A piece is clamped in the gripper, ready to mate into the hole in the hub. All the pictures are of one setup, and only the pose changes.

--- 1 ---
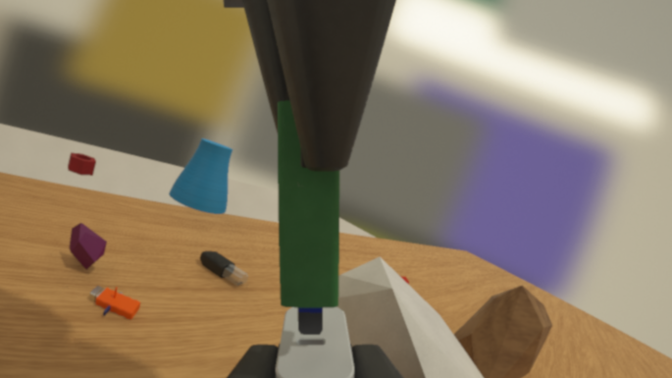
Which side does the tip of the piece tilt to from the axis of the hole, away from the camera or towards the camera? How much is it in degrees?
5 deg towards

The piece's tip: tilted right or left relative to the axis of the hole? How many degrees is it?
0 deg

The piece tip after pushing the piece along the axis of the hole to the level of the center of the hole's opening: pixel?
(310, 344)

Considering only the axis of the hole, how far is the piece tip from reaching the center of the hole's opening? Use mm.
3.0 mm

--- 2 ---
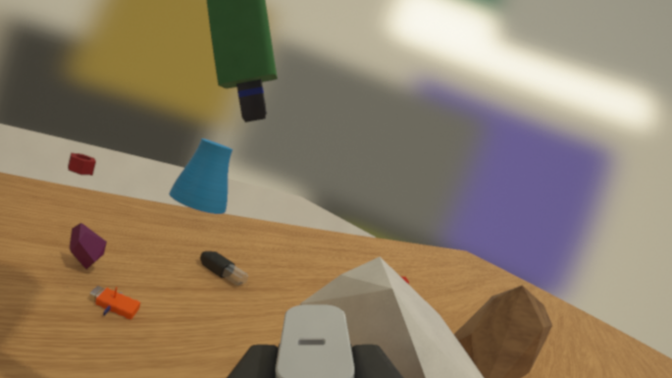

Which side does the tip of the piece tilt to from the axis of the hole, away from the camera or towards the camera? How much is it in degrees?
4 deg away

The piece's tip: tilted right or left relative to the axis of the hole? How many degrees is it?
9 deg right

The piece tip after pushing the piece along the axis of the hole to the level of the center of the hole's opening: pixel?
(263, 330)

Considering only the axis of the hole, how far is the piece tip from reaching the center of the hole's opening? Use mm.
47.8 mm

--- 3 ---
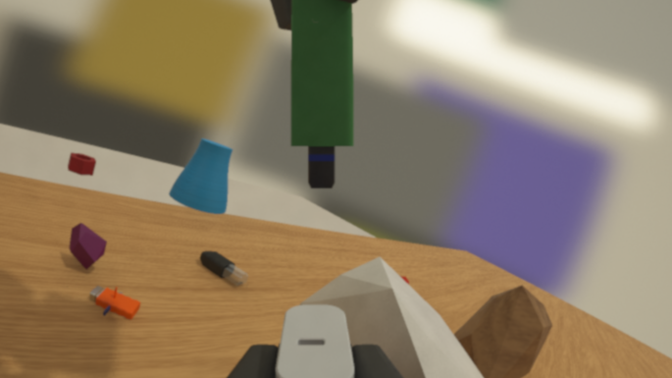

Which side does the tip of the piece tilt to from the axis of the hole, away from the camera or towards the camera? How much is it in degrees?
0 deg

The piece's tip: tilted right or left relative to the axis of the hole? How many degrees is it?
0 deg

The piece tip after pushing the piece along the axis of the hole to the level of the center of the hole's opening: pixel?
(320, 337)

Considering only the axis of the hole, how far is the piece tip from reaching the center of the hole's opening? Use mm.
34.1 mm

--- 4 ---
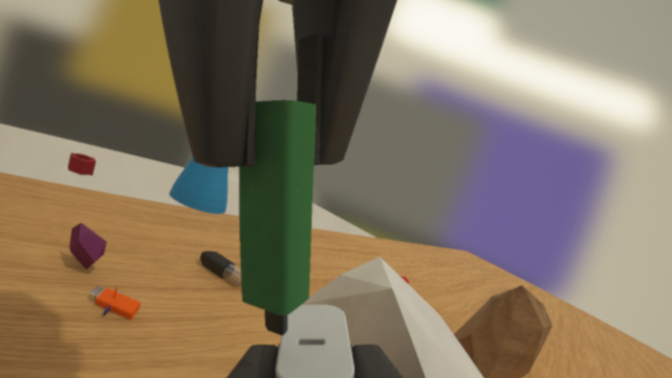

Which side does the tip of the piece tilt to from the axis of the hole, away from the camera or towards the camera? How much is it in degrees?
2 deg away

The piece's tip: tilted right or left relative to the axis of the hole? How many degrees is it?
2 deg left

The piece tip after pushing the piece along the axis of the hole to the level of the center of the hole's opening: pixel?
(276, 342)

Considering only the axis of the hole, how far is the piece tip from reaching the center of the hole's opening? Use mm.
2.9 mm

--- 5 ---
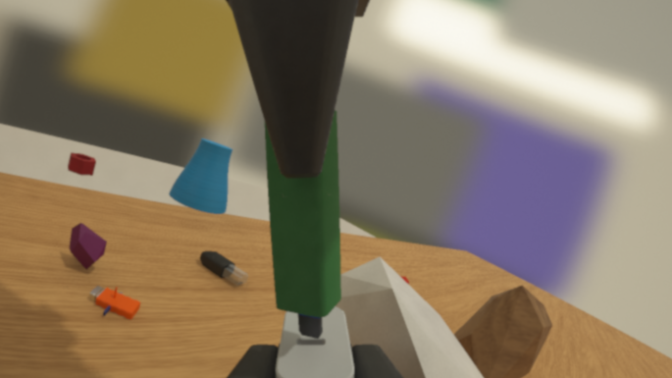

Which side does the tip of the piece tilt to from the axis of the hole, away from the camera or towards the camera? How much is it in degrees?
0 deg

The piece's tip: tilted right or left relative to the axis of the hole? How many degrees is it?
2 deg right

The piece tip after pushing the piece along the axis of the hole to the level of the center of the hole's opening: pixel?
(310, 341)

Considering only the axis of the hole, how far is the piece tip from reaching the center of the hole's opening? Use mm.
1.5 mm

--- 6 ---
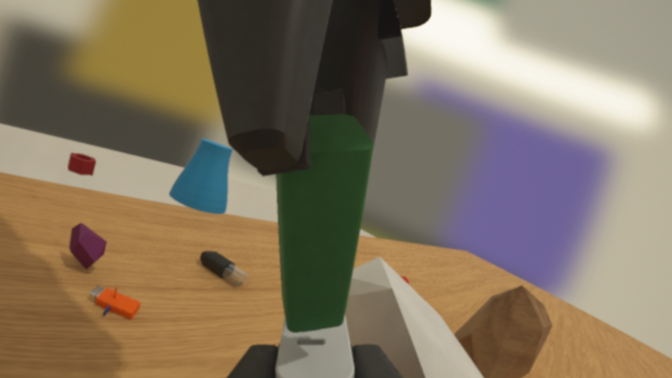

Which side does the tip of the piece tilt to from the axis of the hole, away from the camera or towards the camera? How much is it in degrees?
29 deg away

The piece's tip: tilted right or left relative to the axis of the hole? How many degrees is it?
2 deg left

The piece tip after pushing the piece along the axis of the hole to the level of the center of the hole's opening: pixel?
(311, 337)

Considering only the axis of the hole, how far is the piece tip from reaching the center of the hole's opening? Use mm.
2.5 mm

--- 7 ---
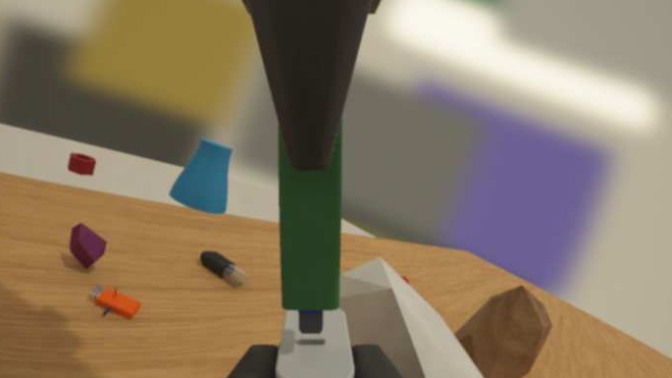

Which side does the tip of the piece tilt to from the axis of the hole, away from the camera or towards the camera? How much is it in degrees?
0 deg

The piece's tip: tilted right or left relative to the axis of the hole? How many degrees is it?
0 deg

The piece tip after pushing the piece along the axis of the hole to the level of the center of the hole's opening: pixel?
(310, 341)

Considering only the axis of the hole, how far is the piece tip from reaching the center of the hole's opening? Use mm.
2.5 mm

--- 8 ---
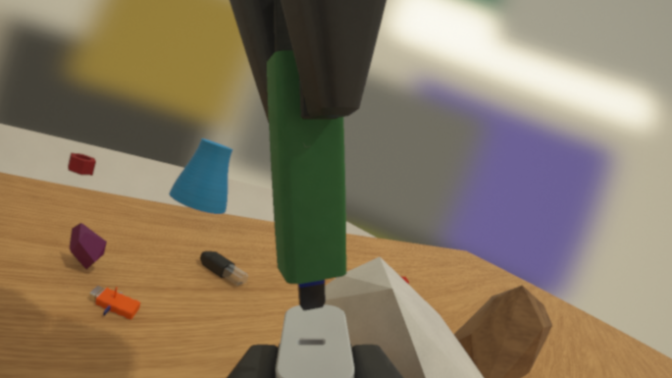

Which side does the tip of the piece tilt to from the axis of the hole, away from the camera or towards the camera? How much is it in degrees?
1 deg away

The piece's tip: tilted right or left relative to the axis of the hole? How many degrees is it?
2 deg right

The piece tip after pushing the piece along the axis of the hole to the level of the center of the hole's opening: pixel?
(312, 351)

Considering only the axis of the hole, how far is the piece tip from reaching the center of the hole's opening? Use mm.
10.7 mm
